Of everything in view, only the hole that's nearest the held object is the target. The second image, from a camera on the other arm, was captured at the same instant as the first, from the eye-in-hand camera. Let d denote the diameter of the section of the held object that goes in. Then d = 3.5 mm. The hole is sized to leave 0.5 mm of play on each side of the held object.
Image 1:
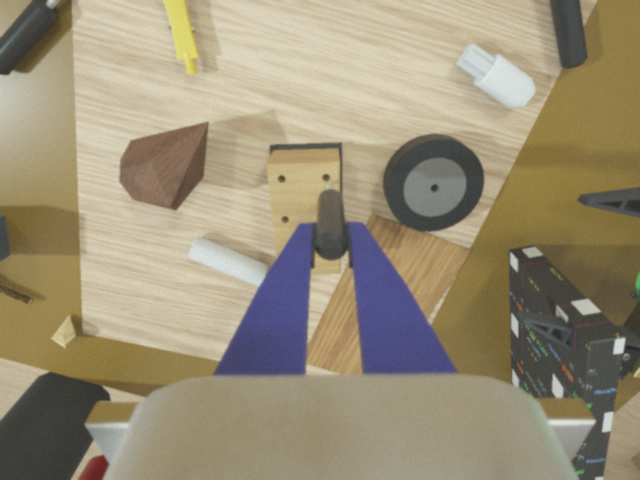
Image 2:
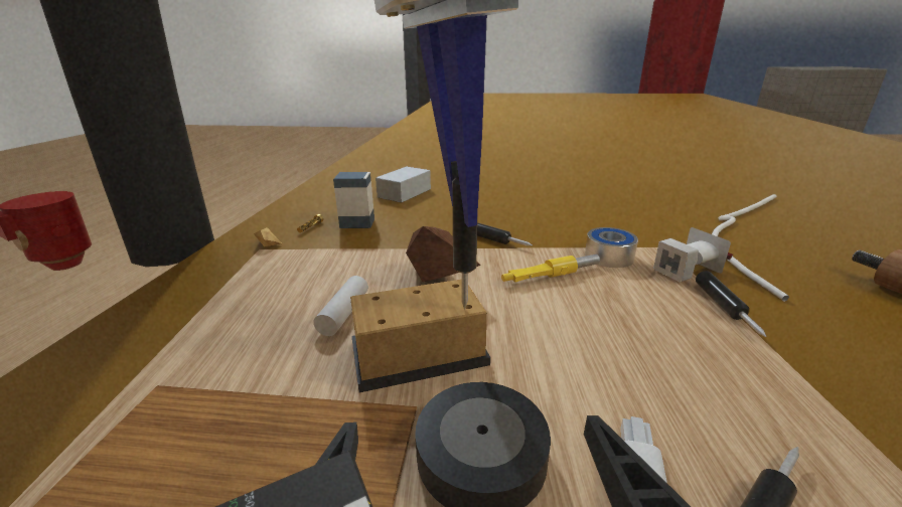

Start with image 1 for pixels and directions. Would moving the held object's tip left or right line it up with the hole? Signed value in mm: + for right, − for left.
-2
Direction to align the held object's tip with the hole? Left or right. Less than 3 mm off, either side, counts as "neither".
neither
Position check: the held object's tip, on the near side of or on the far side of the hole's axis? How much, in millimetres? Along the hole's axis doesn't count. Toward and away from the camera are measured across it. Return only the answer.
Far side, 3 mm
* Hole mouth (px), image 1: (326, 177)
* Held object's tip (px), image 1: (330, 182)
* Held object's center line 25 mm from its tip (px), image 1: (330, 199)
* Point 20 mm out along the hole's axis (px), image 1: (326, 190)
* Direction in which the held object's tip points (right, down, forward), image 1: [0.02, -0.46, 0.89]
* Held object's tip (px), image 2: (464, 309)
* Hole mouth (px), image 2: (468, 306)
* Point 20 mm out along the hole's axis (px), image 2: (468, 275)
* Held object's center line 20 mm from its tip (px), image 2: (464, 277)
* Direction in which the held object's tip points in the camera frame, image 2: [0.01, 0.90, 0.43]
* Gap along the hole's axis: 0 mm
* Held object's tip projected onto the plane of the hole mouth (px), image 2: (464, 309)
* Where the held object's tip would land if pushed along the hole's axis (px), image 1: (330, 182)
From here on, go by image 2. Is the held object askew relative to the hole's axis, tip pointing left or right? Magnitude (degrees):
0 degrees
